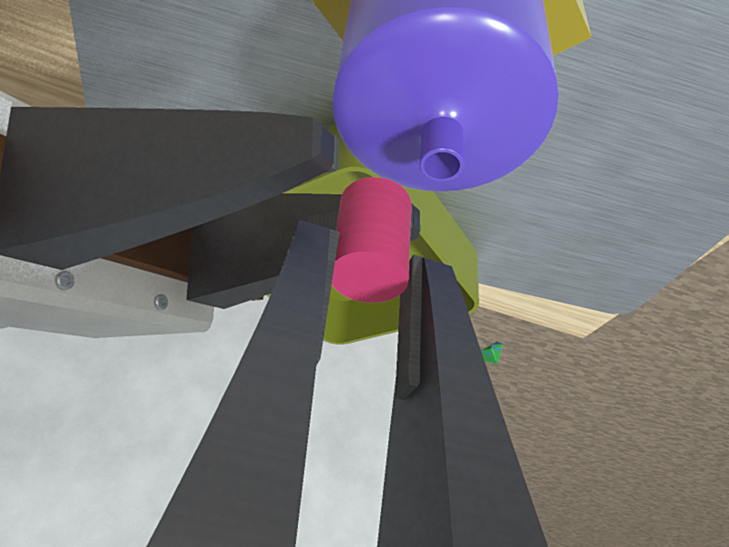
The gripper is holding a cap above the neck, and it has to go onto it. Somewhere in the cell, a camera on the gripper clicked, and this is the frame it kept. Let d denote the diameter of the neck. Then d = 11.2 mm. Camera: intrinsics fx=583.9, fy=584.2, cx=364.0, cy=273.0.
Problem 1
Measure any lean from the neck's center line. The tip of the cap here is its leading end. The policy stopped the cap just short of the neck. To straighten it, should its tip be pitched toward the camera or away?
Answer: Its tip should be pitched toward the camera.

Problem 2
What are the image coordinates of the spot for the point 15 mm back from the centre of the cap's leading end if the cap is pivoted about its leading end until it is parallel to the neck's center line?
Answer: x=370, y=253

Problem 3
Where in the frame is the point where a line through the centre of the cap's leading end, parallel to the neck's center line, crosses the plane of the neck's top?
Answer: x=380, y=156

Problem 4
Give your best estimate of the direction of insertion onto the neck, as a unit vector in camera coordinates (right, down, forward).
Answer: [0.09, -0.80, 0.59]

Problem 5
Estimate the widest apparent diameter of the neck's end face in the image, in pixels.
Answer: 44 px

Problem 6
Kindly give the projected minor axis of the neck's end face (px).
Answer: 33 px

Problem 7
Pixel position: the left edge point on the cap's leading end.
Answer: x=340, y=202

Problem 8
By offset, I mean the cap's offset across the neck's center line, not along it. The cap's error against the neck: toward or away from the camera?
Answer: Toward

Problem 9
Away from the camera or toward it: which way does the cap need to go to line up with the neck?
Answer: away

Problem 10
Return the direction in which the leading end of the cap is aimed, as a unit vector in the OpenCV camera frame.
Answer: [0.08, -0.76, 0.64]

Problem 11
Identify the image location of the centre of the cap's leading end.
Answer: x=375, y=203

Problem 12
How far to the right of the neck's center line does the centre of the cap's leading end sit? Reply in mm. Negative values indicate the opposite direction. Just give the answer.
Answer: -15.6
